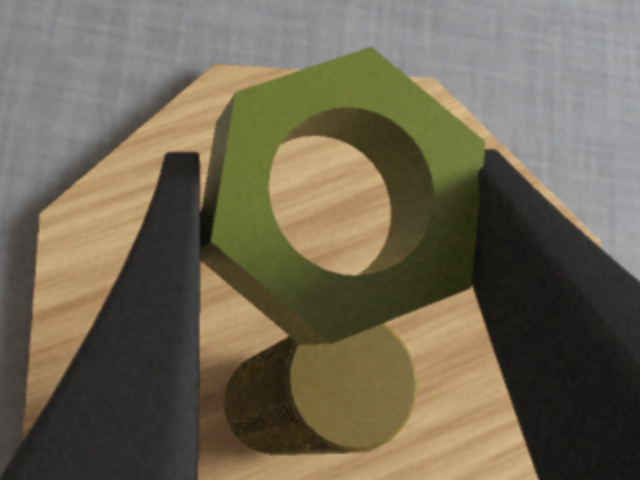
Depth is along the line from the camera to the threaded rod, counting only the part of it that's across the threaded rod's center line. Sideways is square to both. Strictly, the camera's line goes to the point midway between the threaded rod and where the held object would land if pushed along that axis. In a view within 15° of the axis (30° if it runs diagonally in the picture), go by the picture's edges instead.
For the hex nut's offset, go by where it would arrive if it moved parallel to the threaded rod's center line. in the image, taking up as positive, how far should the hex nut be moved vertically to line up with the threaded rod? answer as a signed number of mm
-26.8 mm
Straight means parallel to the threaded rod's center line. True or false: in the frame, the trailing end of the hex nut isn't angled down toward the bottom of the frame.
False
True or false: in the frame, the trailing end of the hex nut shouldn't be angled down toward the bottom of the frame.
True
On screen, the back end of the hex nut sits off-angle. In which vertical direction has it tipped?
Down
